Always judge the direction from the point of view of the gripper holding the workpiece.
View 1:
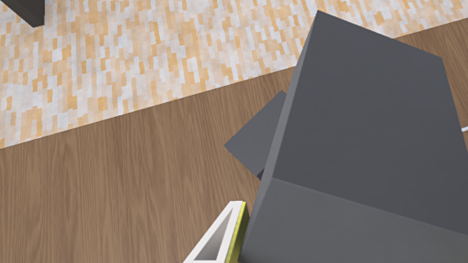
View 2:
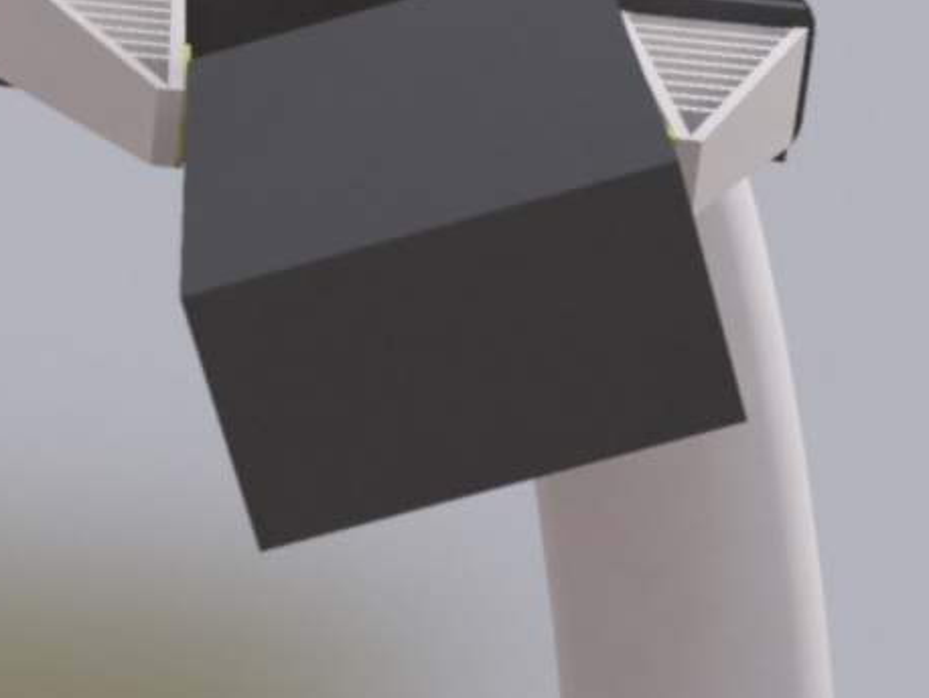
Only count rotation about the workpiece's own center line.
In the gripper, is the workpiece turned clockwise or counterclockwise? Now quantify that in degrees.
22° clockwise
